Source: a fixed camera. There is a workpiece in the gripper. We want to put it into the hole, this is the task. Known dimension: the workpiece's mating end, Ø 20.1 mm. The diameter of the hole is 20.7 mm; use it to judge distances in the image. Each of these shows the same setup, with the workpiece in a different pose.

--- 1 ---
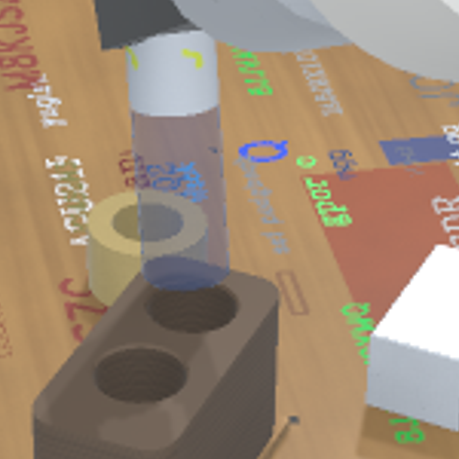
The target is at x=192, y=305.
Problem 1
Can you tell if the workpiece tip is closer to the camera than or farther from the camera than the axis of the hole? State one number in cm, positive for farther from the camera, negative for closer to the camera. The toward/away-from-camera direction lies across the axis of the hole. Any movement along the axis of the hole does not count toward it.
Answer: 0.54

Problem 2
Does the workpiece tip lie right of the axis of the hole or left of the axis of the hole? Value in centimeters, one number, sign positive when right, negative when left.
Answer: -0.13

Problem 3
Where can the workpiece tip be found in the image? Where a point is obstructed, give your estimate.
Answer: x=186, y=276

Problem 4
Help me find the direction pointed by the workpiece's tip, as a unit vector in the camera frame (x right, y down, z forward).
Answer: [0.01, 0.91, 0.41]

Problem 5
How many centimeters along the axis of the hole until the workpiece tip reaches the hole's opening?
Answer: 0.44 cm

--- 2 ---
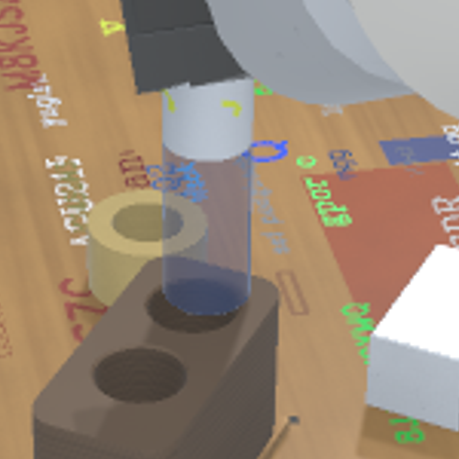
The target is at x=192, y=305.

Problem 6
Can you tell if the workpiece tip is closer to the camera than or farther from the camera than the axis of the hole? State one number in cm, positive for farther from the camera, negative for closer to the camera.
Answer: 0.29

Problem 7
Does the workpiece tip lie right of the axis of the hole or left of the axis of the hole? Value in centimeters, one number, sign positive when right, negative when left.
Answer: 0.34

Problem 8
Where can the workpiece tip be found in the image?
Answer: x=207, y=293

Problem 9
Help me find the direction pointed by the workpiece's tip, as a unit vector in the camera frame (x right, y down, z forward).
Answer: [-0.08, 0.81, 0.59]

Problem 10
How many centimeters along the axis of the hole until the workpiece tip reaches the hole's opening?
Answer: 0.14 cm

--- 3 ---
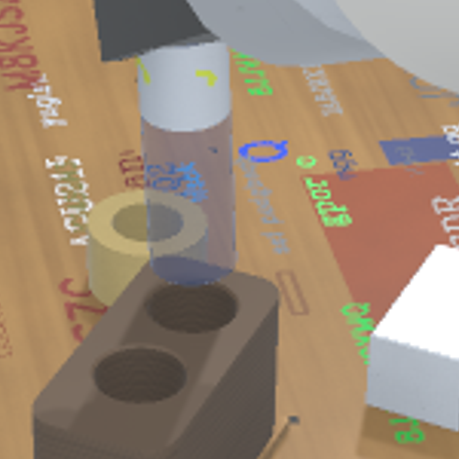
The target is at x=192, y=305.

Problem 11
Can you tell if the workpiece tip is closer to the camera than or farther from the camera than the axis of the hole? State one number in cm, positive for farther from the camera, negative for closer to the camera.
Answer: 0.71

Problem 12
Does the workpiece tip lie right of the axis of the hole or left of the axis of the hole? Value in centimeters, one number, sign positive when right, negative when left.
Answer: 0.01

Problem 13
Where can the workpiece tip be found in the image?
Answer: x=193, y=263

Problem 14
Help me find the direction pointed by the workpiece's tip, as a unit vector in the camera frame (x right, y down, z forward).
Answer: [-0.04, 0.80, 0.60]

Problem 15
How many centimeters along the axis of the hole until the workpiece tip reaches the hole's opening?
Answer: 0.70 cm

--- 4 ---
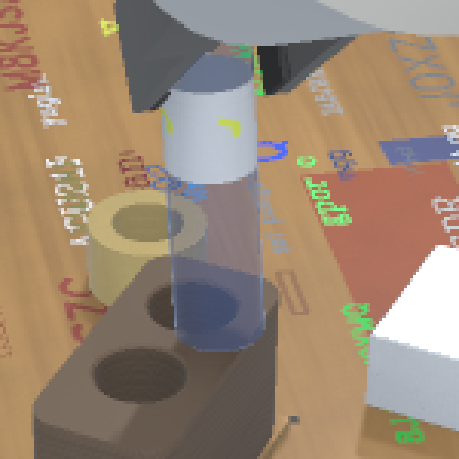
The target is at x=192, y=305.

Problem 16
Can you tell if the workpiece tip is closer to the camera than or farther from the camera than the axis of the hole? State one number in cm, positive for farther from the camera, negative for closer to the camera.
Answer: -1.57

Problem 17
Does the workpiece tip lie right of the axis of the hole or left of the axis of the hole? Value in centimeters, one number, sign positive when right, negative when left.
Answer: 0.65

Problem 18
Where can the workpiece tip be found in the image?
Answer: x=220, y=332

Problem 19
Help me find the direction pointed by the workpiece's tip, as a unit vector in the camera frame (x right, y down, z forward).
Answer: [-0.02, 0.86, 0.50]

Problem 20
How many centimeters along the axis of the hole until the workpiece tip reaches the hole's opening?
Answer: 0.39 cm
